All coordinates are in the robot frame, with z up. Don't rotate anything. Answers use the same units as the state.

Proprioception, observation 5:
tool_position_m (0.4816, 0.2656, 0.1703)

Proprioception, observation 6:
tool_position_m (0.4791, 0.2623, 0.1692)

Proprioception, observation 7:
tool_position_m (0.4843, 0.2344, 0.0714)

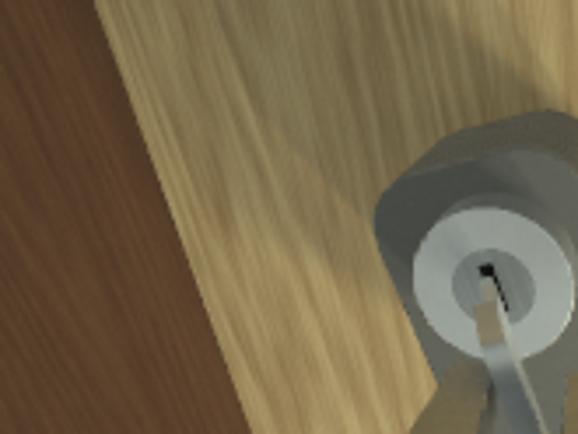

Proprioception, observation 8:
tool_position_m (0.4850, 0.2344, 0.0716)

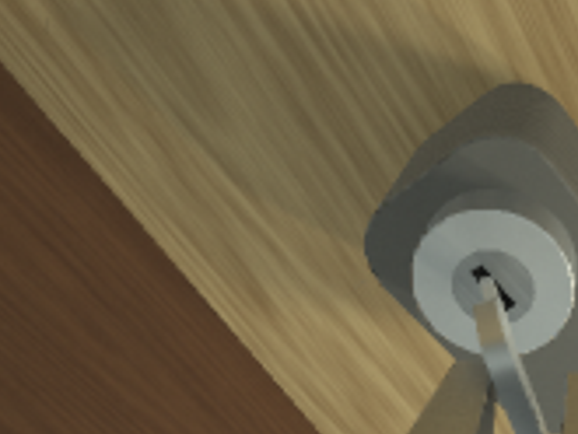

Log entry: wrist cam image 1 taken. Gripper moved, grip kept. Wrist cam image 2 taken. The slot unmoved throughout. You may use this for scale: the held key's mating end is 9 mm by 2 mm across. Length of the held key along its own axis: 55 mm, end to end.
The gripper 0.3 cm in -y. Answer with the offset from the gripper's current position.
(0.0000, -0.0030, 0.0000)
